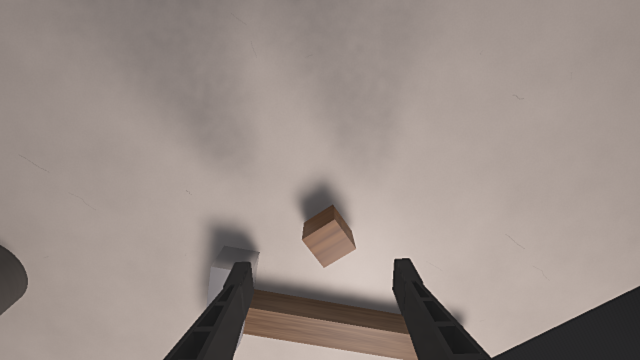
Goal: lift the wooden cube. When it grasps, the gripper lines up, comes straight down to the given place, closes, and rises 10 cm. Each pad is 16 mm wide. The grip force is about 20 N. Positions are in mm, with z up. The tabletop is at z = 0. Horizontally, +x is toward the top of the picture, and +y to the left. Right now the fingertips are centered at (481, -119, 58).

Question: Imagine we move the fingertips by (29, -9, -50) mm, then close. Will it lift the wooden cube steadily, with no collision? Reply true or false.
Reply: false

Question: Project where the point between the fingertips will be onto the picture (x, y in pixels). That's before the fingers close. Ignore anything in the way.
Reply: (335, 188)

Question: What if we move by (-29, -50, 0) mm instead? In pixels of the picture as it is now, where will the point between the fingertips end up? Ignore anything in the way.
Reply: (418, 322)

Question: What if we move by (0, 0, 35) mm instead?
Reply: (324, 333)

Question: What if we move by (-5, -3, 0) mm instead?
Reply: (329, 284)
